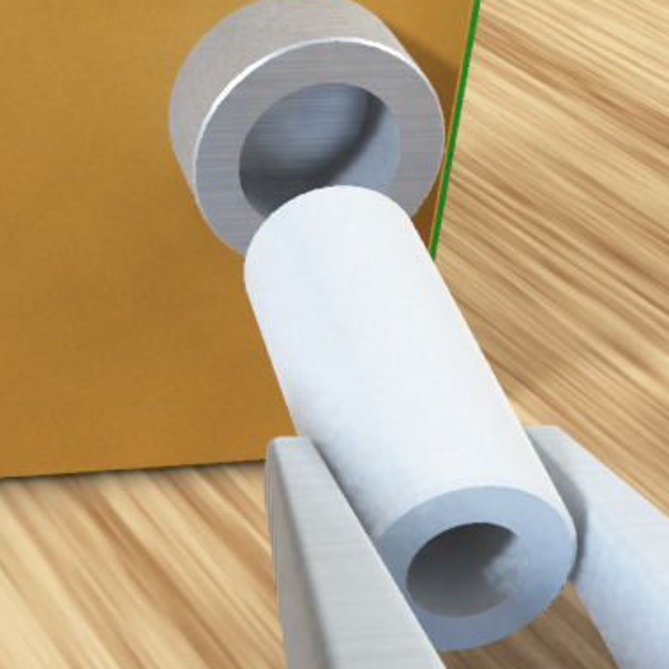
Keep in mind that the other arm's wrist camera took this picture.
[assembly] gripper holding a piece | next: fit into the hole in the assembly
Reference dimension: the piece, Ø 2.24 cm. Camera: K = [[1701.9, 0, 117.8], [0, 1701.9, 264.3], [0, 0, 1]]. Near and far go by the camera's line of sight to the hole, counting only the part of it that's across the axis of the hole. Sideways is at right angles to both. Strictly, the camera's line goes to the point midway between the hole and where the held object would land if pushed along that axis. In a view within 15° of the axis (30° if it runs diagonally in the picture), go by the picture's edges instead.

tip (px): [331, 264]
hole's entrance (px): [320, 159]
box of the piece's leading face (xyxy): [244, 186, 418, 337]
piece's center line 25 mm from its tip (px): [382, 378]
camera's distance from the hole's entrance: 23.9 cm
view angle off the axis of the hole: 33 degrees
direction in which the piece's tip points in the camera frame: [-0.12, -0.52, 0.85]
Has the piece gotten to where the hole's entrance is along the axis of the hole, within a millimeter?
no
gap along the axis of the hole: 0.027 m
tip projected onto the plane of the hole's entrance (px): [276, 163]
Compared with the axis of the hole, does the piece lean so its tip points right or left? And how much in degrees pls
3 degrees right
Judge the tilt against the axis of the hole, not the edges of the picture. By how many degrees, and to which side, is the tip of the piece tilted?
3° to the right
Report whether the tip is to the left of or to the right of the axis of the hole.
left
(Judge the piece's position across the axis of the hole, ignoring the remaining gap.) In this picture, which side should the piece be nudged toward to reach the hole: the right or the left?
It should be nudged toward the right.
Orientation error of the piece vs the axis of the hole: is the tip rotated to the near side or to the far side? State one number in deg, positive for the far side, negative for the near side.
+2
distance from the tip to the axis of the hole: 0.006 m
